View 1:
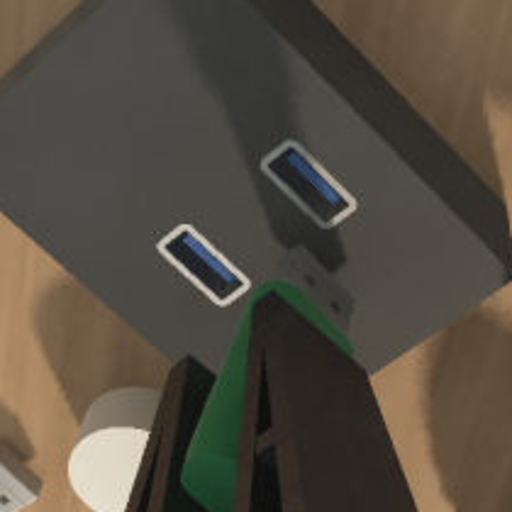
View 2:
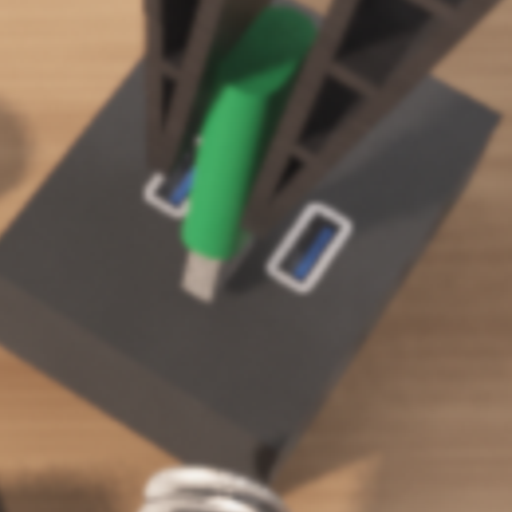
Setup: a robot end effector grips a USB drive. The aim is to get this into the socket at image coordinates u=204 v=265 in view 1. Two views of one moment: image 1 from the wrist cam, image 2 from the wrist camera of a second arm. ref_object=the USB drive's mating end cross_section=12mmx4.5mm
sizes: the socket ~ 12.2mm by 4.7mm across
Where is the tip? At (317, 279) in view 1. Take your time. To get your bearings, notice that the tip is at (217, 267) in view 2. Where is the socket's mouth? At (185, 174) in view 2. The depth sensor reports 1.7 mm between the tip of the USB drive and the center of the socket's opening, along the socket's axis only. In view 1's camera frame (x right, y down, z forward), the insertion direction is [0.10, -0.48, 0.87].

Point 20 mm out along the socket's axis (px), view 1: (182, 349)
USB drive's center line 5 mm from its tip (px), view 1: (311, 298)
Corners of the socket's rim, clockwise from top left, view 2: (193, 137), (221, 153), (178, 211), (150, 194)
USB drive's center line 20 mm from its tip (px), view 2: (237, 181)
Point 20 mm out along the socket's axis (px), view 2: (206, 99)
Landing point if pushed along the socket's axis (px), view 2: (215, 272)
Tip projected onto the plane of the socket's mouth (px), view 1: (318, 273)
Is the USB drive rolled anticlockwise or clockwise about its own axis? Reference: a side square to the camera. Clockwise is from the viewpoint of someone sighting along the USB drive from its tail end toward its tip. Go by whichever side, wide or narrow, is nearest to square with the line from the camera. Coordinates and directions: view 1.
Clockwise
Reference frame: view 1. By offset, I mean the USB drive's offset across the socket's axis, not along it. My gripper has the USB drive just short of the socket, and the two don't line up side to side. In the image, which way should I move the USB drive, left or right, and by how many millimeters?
Left, 16.4 mm
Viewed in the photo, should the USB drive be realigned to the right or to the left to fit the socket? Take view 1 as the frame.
Left
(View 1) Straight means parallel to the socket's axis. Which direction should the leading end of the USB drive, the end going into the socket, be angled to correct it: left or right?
left
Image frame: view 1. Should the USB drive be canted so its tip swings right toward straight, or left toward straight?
Left
